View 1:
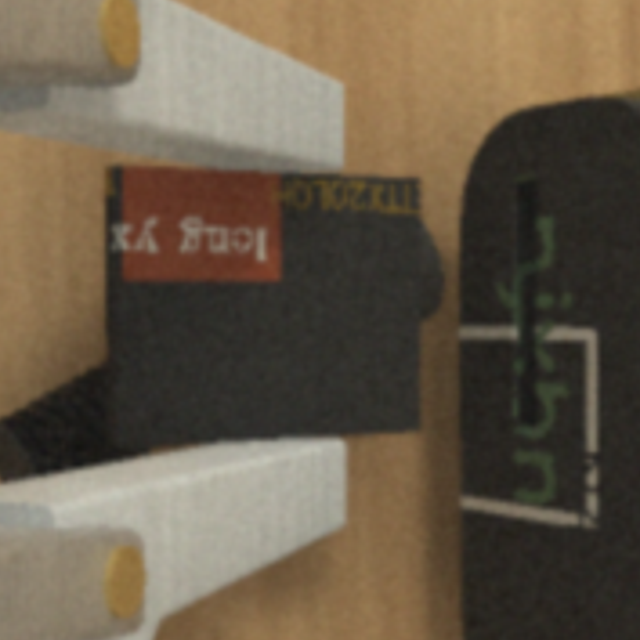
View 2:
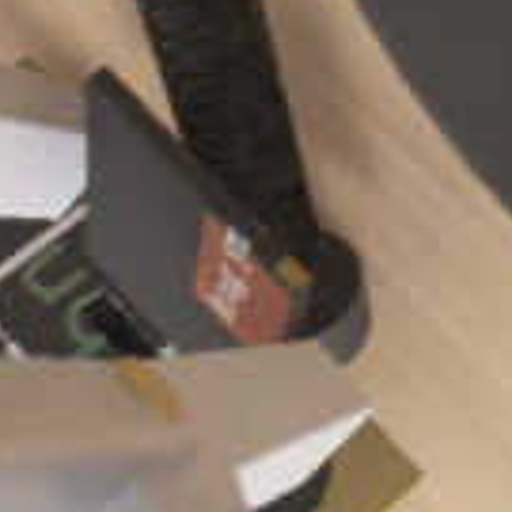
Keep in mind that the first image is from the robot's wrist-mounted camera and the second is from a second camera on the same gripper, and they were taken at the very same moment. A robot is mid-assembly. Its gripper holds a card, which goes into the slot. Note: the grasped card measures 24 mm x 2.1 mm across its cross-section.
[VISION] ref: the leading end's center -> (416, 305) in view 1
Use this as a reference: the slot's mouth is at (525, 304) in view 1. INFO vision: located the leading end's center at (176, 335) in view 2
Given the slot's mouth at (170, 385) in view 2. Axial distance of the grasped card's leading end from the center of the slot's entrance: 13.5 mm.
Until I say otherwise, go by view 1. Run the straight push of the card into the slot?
Yes. It's lined up and straight, so guide it straight in.
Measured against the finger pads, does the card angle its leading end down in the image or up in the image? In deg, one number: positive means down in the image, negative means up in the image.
0
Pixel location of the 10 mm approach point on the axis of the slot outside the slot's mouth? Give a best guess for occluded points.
(444, 305)
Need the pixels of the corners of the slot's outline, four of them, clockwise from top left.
(515, 180), (534, 178), (535, 430), (515, 428)
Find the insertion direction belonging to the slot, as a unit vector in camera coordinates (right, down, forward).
[0.86, -0.02, 0.52]
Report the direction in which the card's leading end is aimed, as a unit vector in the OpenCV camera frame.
[0.85, -0.02, 0.52]
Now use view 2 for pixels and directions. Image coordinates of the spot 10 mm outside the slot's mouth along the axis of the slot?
(175, 348)
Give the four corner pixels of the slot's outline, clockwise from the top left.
(80, 306), (102, 289), (264, 466), (241, 485)
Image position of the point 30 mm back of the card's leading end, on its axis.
(195, 187)
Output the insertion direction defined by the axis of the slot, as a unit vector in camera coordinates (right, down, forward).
[-0.05, 0.39, 0.92]
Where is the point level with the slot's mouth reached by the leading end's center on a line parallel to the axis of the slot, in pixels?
(169, 386)
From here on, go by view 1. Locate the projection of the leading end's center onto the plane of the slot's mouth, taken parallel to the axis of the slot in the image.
(526, 304)
